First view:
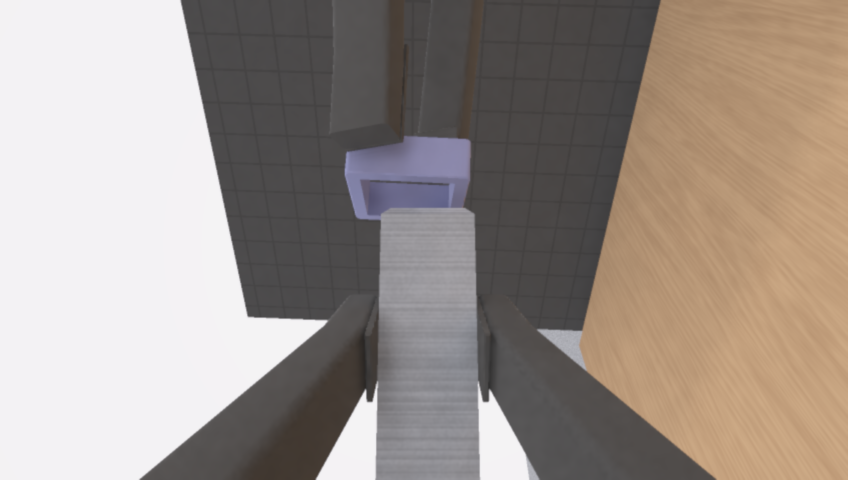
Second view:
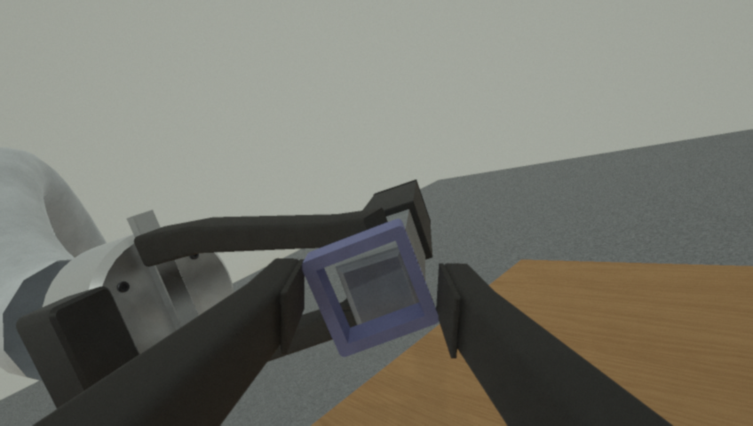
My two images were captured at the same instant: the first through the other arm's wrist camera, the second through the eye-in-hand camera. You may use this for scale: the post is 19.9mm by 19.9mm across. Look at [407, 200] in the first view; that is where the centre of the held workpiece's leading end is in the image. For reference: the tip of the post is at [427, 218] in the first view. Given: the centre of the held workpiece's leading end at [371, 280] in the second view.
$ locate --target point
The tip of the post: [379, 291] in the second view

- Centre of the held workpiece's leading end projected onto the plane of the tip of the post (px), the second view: [373, 275]
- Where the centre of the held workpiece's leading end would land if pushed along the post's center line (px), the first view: [407, 217]
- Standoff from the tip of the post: 4.2 mm
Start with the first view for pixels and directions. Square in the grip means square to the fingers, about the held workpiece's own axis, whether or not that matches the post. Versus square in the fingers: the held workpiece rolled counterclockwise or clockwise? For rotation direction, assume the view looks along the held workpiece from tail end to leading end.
Counterclockwise
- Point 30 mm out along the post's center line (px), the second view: [366, 341]
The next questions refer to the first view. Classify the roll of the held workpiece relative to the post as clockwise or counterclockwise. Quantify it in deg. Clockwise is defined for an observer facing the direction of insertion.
2° counterclockwise
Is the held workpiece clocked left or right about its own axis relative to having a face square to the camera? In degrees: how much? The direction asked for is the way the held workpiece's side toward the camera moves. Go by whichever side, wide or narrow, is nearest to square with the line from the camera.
2° left
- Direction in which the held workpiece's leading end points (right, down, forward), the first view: [-0.04, 0.95, -0.32]
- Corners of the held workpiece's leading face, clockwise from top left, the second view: [305, 253], [400, 216], [435, 307], [343, 341]
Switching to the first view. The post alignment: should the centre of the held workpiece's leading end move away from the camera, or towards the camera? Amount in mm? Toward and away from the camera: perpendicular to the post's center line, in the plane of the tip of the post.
0.1 mm away
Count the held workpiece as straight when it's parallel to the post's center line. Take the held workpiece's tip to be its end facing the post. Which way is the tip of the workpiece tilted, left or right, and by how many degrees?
Left, 2 degrees
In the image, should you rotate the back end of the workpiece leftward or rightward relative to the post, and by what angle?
Leftward, 2°
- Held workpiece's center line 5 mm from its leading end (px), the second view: [371, 287]
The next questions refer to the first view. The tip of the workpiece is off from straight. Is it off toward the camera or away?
toward
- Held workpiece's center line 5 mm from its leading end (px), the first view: [408, 181]
